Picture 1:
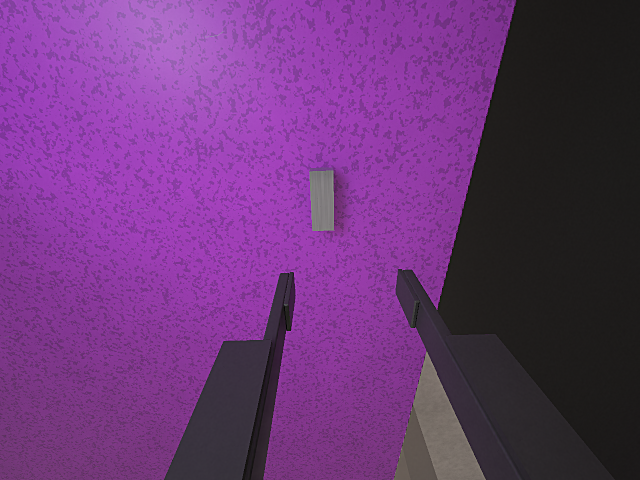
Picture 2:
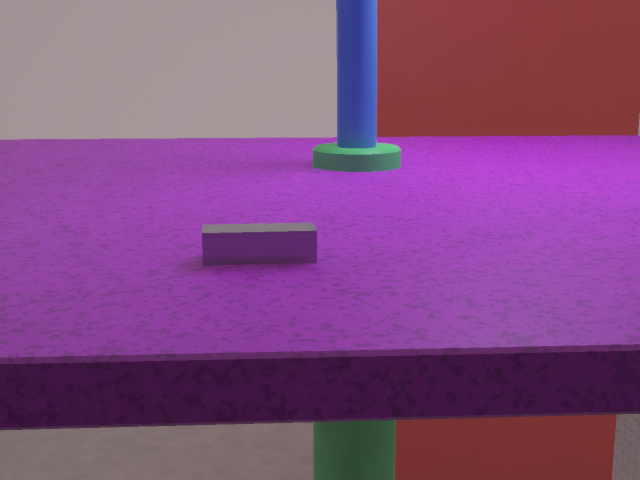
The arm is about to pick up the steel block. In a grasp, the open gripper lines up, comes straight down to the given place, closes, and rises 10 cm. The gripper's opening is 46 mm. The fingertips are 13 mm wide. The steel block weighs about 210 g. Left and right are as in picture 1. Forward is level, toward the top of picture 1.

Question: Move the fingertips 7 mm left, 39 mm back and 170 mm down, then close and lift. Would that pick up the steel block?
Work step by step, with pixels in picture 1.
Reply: Open fingertips: [302, 224] and [343, 223]
Their height above the table: 5 mm
Way in: clear.
The fingers overlap it by 13 mm from their tips.
Width at the pads: 23 mm
Once gripped, the pads press on it head-on.
Weight: about 210 g
Center of mass: [322, 199], 29 mm horizontally from the middle of where it's gripped
The pads can hold that.
Answer: Yes.

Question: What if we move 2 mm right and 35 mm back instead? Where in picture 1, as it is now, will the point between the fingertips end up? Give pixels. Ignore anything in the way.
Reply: [346, 339]

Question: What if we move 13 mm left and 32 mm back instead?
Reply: [316, 334]

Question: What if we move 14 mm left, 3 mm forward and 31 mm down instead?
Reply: [314, 245]

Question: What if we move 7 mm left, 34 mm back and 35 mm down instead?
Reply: [327, 295]
